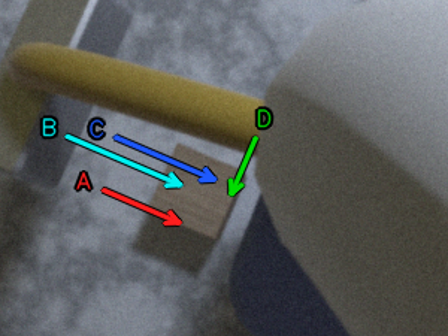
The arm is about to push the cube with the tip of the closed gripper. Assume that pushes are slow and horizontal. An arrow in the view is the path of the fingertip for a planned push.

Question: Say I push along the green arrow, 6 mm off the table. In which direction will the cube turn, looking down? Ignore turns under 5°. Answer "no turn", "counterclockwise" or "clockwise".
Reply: clockwise
